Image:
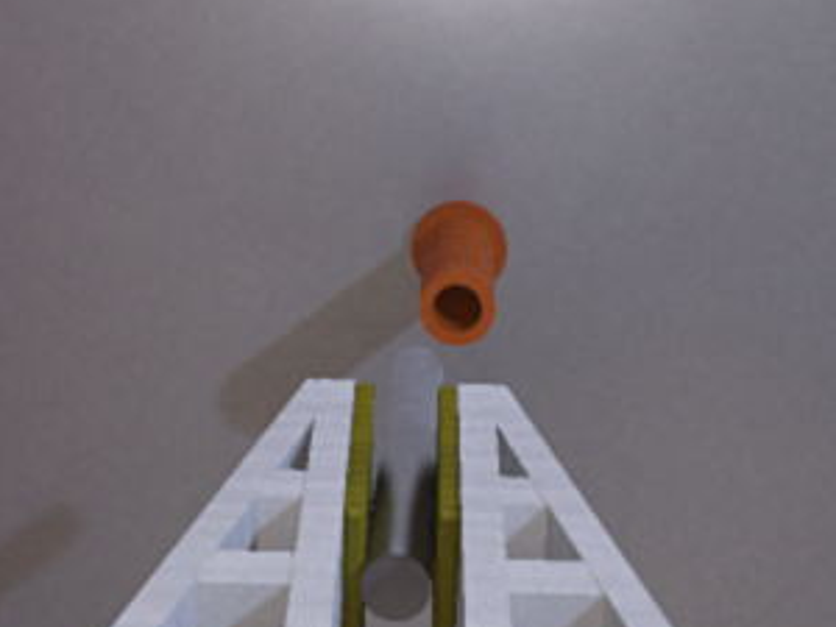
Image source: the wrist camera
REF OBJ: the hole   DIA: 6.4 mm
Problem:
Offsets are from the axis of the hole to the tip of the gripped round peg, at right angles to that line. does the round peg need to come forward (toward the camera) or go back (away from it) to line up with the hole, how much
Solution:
forward, 1 mm

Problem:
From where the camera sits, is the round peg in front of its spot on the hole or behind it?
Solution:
behind

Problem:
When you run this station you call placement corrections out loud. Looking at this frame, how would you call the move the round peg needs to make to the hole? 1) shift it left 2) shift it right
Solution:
2
